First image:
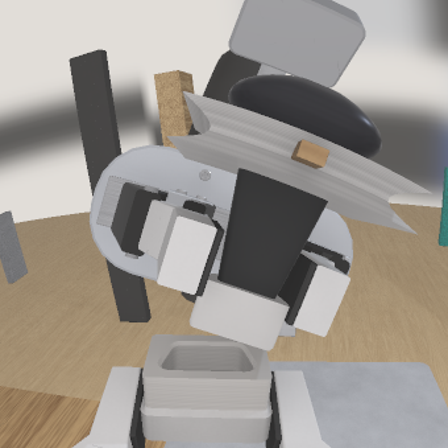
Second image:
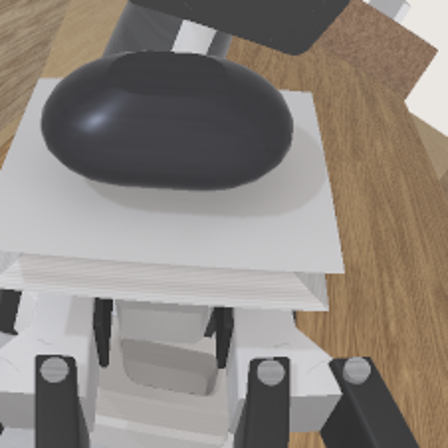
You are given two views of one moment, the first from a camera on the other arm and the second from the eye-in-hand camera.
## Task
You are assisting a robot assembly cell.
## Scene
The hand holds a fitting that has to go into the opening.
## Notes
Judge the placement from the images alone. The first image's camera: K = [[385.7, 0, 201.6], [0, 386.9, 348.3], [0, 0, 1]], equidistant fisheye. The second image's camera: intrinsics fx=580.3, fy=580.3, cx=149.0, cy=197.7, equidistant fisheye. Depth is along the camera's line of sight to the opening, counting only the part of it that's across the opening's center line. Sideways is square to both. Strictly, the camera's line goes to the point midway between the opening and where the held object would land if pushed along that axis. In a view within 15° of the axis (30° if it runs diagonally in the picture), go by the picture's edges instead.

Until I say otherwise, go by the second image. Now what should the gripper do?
Tilt the fitting's back end 12° right and 15° farther from the camera, pivoting on its leading end. Twist it 2° counterclockwise, as seen from its back end. Shift the fitting 6.7 mm right and 1.3 mm closer to the camera. Then slide it straight in.
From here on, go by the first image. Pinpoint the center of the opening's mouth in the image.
[207, 355]
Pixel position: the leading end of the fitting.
[230, 332]
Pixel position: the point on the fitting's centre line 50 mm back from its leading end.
[295, 149]
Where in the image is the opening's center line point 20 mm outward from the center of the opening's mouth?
[209, 290]
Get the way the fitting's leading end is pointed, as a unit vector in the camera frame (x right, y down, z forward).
[-0.30, 0.88, 0.37]
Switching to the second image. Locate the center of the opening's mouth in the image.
[172, 364]
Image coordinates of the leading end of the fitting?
[162, 323]
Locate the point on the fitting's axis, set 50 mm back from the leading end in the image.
[166, 158]
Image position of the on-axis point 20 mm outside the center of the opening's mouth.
[202, 311]
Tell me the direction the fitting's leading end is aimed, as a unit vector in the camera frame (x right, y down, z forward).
[0.00, 0.70, 0.71]
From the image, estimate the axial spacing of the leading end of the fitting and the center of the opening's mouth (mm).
9.7 mm
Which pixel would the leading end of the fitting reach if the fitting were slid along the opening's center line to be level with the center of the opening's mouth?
[149, 348]
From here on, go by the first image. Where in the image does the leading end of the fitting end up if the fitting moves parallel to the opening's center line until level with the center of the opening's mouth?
[228, 362]
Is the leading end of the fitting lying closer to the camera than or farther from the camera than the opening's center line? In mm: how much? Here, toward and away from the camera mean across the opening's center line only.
Closer, 3.4 mm
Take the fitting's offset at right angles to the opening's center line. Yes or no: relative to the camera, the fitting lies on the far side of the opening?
No
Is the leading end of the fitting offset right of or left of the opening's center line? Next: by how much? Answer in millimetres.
Right, 6.0 mm
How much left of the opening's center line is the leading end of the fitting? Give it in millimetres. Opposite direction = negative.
-6.0
